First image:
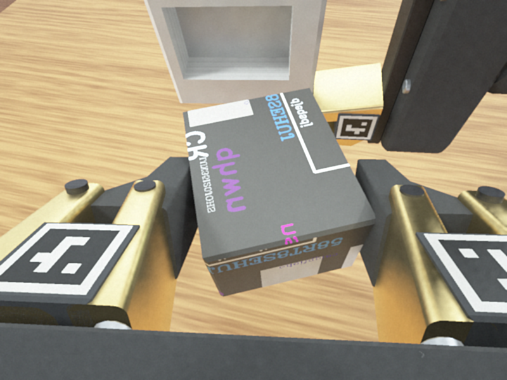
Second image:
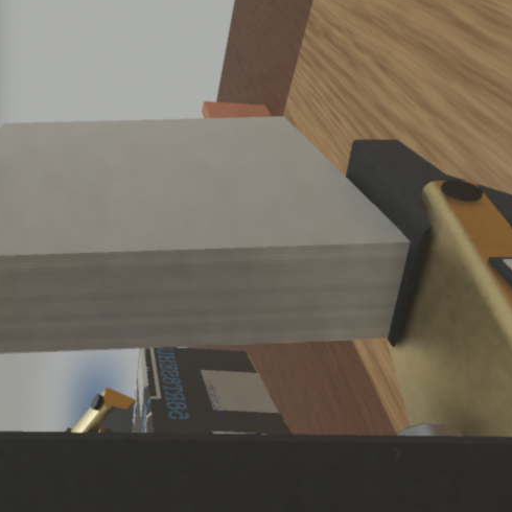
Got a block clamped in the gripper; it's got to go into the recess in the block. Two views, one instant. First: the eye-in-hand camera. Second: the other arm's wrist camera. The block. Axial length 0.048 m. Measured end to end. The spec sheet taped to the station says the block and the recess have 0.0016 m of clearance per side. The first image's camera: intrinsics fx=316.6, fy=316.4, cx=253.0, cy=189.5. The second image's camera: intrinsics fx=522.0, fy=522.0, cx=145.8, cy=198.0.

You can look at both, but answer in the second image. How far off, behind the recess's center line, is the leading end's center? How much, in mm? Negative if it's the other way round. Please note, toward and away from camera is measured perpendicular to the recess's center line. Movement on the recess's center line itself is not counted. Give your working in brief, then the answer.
The second image: leading end at (208, 387), recess at (161, 244)
The first image: leading end at (249, 129), recess at (231, 47)
Let g be the gap along the axis, d the offset away from the second image's camera, and s the offset to the right in the second image
s ≈ 9.9 mm
In the second image it looks 29.1 mm out along the axis: 0.87 g - 0.5 d + 0.03 s = 29.1
In the first image it looks 9.7 mm across the axis (right is positive): -0.94 d + 0.35 s = 9.7
Solving: g = 29.3 mm, d = -6.6 mm
So: -6.6

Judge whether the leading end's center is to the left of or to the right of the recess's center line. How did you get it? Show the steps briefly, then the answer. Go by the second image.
Leading end at (208, 387), recess at (161, 244)
Gap along the axis ≈ 29.4 mm
Pushed straight in, it lands at (214, 264)
Its miss has a component of 53.4 px to the right
Scale that way ≈ 5.37 px/mm
Offset = 53.4 / 5.37 = 9.9 mm
So: right

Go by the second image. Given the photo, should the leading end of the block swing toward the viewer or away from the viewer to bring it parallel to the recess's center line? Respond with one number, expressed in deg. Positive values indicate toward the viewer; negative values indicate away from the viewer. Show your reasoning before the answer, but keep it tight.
Leading end at (208, 387)
10 mm back along its center line: (203, 432)
If it were straight, that would be at (206, 422)
The difference has a component of 11.4 px toward the viewer
At about 3.9 px/mm, that's 11.4 / 3.9 = 2.9 mm
Its back end leans asin(2.9 / 10) = 17° that way, so its leading end points away from the viewer
So: 17

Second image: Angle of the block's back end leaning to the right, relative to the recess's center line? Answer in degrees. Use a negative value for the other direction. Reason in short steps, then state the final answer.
Leading end at (208, 387)
10 mm back along its center line: (203, 432)
If it were straight, that would be at (206, 422)
The difference has a component of 3.6 px to the left
At about 4.8 px/mm, that's 3.6 / 4.8 = 0.8 mm
Its back end leans asin(0.8 / 10) = 5° that way, so its leading end points to the right
So: -5

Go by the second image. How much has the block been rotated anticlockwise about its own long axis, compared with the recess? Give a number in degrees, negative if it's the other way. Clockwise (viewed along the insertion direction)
0

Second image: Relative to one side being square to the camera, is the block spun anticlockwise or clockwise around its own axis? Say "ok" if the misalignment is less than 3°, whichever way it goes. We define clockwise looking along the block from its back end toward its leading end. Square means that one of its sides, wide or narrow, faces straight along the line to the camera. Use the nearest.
clockwise
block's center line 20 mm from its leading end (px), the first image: (263, 176)
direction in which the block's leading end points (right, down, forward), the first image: [-0.22, -0.80, 0.57]
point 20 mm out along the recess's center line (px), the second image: (161, 327)
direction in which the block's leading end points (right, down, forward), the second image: [0.09, -0.99, -0.15]
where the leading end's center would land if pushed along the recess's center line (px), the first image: (254, 68)
